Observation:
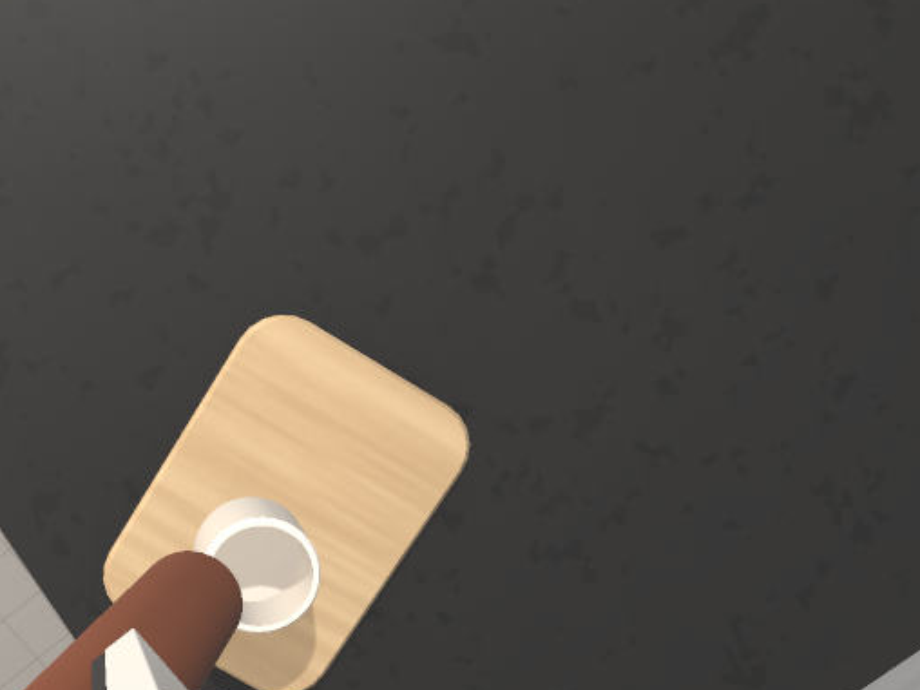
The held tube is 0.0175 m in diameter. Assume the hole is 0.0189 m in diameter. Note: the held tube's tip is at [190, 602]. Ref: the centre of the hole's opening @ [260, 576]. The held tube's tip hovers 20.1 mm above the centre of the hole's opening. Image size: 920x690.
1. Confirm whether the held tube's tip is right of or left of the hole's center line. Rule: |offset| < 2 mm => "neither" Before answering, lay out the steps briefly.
Leading end at [190, 602], hole at [260, 576]
Gap along the axis ≈ 20.1 mm
Pushed straight in, it lands at [183, 570]
Its miss has a component of 71.8 px left
Scale that way ≈ 5.56 px/mm
Offset = 71.8 / 5.56 = 12.9 mm
=> left
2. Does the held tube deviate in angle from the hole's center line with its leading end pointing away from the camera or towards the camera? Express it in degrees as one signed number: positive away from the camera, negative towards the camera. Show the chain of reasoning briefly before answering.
Leading end at [190, 602]
20 mm back along its center line: [165, 633]
If it were straight, that would be at [198, 640]
The difference has a component of 15.7 px towards the camera
At about 6.33 px/mm, that's 15.7 / 6.33 = 2.5 mm
Its rear end leans asin(2.5 / 20) = 7° that way, so its leading end points away from the camera
=> +7
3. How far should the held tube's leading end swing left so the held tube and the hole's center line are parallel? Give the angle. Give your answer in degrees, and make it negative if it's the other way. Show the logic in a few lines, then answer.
Leading end at [190, 602]
20 mm back along its center line: [165, 633]
If it were straight, that would be at [198, 640]
The difference has a component of 28.7 px left
At about 6.65 px/mm, that's 28.7 / 6.65 = 4.3 mm
Its rear end leans asin(4.3 / 20) = 12° that way, so its leading end points right
=> +12
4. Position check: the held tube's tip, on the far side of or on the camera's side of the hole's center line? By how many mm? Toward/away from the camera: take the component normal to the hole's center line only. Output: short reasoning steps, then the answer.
Leading end at [190, 602], hole at [260, 576]
Gap along the axis ≈ 20.1 mm
Pushed straight in, it lands at [183, 570]
Its miss has a component of 29.6 px towards the camera
Scale that way ≈ 5.31 px/mm
Offset = 29.6 / 5.31 = 5.6 mm
=> 5.6 mm to the camera's side
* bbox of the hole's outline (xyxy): [208, 526, 313, 625]
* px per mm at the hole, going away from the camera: 5.3
